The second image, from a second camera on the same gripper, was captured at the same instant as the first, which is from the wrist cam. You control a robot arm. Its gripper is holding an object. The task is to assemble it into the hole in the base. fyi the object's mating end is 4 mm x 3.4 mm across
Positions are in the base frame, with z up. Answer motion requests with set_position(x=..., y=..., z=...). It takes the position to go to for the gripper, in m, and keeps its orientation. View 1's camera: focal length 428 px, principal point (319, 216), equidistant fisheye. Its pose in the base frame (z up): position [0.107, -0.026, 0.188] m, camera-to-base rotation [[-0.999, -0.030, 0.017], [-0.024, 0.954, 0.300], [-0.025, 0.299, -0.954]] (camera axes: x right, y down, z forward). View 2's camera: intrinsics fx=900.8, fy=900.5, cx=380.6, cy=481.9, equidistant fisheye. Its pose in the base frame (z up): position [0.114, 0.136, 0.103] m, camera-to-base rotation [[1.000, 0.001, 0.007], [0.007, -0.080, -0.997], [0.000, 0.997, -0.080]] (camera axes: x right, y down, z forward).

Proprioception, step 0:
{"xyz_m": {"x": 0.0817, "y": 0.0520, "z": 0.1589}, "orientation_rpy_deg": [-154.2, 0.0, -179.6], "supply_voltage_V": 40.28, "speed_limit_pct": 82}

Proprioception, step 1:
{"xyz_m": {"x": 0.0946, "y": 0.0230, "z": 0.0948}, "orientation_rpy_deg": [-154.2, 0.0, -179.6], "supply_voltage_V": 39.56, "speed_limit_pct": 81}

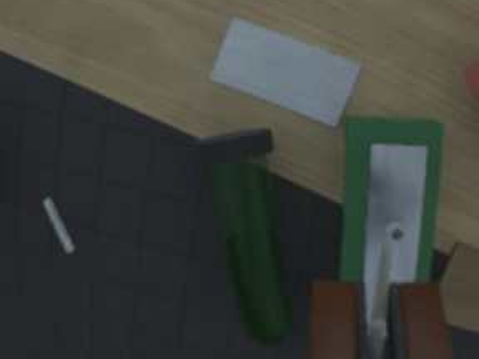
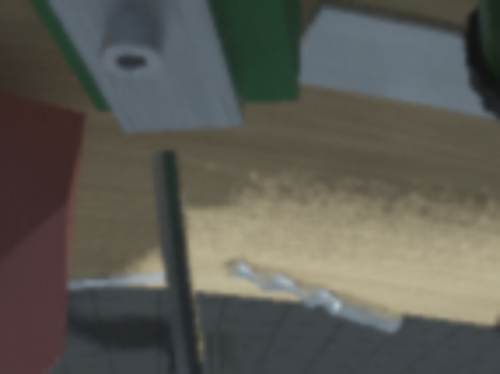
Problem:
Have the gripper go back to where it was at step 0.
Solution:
set_position(x=0.0817, y=0.0520, z=0.1589)
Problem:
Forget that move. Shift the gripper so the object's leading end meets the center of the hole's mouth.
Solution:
set_position(x=0.0890, y=0.0250, z=0.0808)
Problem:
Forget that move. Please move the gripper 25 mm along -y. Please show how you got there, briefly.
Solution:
Now at {"x": 0.0946, "y": 0.0230, "z": 0.0948}
Move by {"x": 0.0000, "y": -0.0250, "z": 0.0000}
x: 0.0946 + 0.0000 = 0.0946
y: 0.0230 - 0.0250 = -0.0020
z: 0.0948 + 0.0000 = 0.0948
=> set_position(x=0.0946, y=-0.0020, z=0.0948)
